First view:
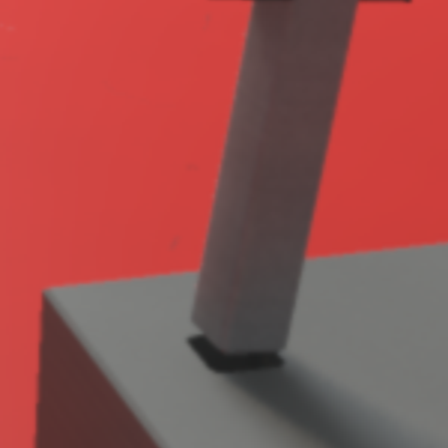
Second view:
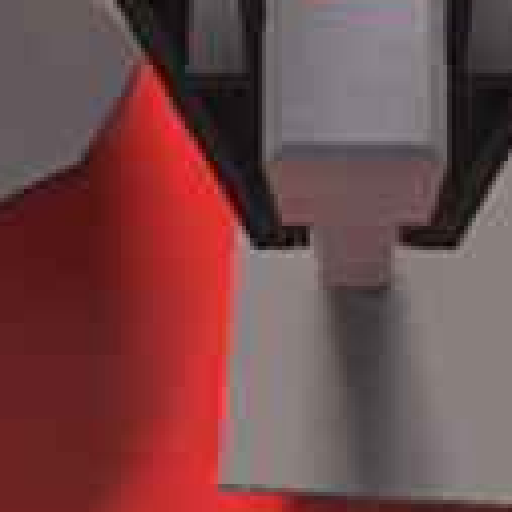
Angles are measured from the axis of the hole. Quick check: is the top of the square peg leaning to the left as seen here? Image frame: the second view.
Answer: No.

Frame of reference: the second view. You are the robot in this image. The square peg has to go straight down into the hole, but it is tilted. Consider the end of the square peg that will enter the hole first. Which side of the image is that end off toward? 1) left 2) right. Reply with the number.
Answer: 1
